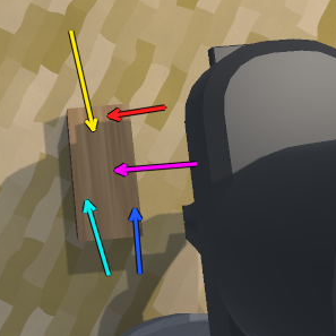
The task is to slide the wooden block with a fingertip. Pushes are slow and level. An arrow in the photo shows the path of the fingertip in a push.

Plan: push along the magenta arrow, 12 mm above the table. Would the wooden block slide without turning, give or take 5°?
Yes
